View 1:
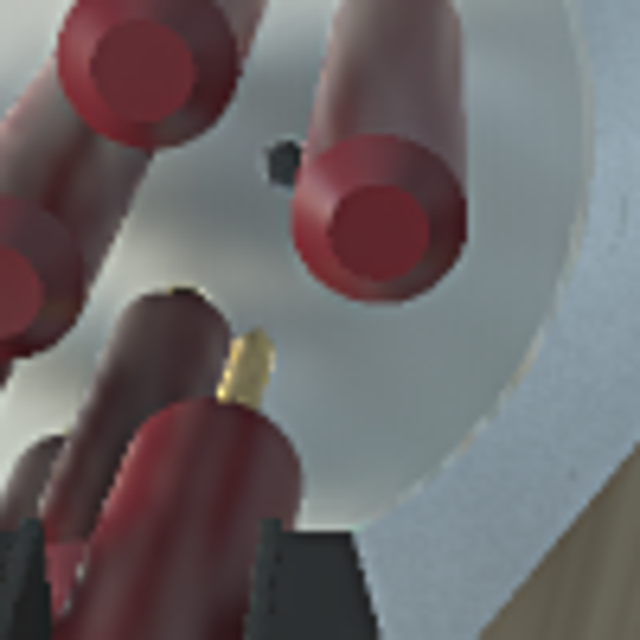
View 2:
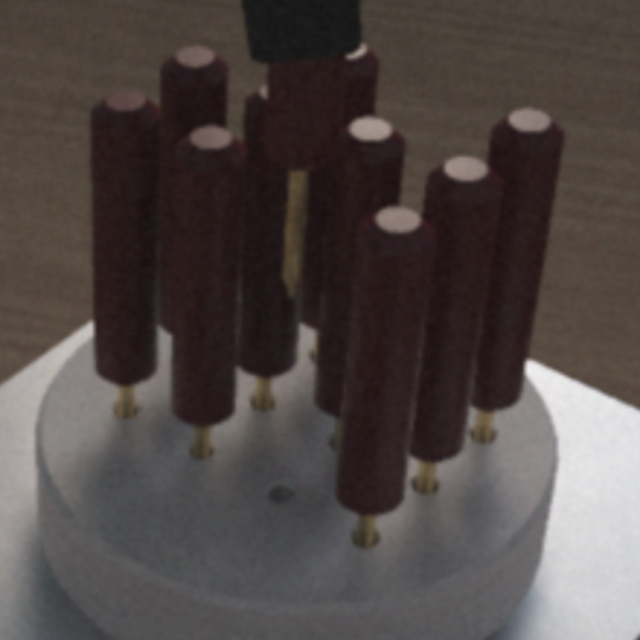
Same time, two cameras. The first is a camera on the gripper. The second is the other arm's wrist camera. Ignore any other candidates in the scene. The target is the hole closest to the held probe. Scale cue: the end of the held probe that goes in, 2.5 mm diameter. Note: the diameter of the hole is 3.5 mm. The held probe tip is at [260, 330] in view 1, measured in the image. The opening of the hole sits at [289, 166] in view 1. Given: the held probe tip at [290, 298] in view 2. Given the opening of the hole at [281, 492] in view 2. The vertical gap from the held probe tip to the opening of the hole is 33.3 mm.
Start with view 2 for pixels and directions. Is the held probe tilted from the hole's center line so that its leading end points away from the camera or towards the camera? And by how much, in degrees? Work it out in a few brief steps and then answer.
If it were straight, the held probe would be seen about 54° from end-on
It's seen about 55° from end-on
Its back end leans 55 - 54 = 1° away from the camera, so its leading end points towards the camera
So: towards, 1°
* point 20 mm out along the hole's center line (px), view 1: [268, 252]
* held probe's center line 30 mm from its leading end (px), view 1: [191, 553]
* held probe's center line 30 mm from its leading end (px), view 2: [305, 85]
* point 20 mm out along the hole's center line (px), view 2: [288, 378]
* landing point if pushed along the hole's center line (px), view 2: [278, 495]
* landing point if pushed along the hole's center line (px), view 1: [297, 171]
